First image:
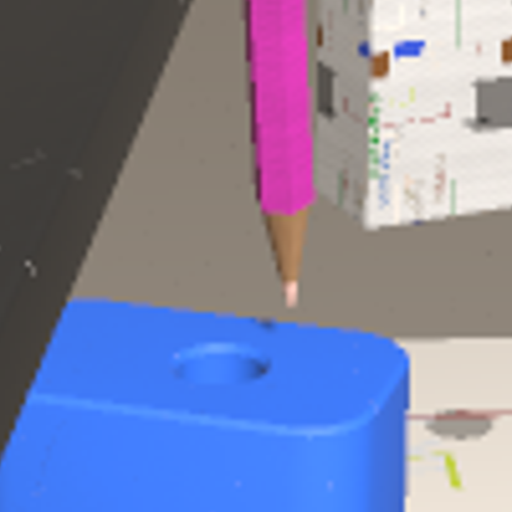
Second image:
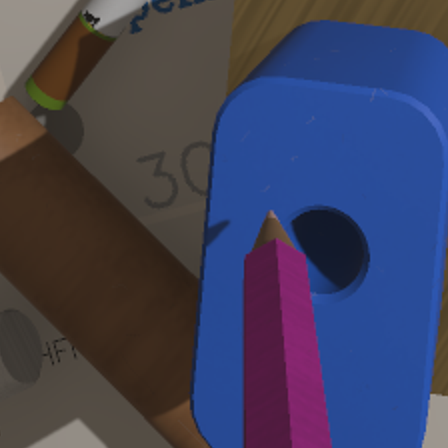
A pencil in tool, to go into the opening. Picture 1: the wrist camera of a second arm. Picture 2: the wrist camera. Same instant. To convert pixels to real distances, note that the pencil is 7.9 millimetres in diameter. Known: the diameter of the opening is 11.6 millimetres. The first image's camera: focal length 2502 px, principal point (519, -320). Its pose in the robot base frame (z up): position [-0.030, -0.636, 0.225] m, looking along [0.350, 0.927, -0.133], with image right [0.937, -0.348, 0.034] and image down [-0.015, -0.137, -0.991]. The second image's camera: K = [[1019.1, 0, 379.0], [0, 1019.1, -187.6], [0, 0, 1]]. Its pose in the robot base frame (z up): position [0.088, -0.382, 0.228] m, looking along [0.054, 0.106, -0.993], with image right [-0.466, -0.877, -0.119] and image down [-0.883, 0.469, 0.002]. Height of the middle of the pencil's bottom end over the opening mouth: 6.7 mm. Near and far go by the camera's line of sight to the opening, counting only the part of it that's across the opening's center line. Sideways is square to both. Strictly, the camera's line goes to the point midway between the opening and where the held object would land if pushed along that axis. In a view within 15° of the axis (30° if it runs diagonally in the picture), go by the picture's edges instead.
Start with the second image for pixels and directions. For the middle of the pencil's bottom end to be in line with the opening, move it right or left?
right
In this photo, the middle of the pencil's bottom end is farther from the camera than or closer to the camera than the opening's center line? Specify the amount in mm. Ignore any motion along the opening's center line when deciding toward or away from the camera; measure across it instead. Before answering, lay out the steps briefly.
The second image: leading end at (270, 213), opening at (320, 254)
The first image: leading end at (290, 304), opening at (220, 363)
Let g be the gap along the axis, d the offset away from the second image's camera, and s the offset to the right in the second image
s ≈ -8.3 mm
In the second image it looks -2.0 mm out along the axis: 0.43 g + 0.9 d + 0.06 s = -2.0
In the first image it looks 7.4 mm out along the axis: 0.92 g + 0.25 d - 0.3 s = 7.4
Solving: g = 6.7 mm, d = -4.8 mm
Final answer: 4.8 mm closer
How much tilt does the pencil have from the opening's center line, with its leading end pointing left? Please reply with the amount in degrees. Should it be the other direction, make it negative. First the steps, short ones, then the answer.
Leading end at (270, 213)
30 mm back along its center line: (278, 335)
If it were straight, that would be at (202, 331)
The difference has a component of 69.9 px right
At about 10.07 px/mm, that's 69.9 / 10.07 = 6.9 mm
Its back end leans asin(6.9 / 30) = 13° that way, so its leading end points left
Final answer: 13
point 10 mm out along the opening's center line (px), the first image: (222, 290)
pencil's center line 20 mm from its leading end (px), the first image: (283, 174)
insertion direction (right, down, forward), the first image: [-0.03, 0.99, 0.13]
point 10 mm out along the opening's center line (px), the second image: (306, 289)
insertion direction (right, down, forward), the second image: [0.12, 0.00, 0.99]
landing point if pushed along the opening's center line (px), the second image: (281, 194)
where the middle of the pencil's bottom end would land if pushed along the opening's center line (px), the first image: (289, 352)
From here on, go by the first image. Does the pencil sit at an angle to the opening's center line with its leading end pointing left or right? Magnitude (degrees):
4 degrees right
